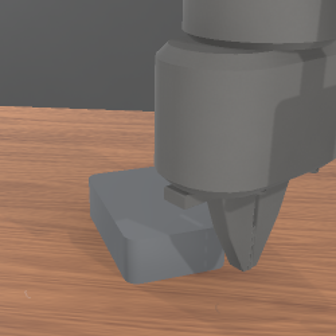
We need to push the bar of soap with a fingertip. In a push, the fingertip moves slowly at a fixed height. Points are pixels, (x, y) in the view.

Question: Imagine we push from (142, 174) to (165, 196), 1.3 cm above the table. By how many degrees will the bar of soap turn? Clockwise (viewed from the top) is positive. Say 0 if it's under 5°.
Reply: 8
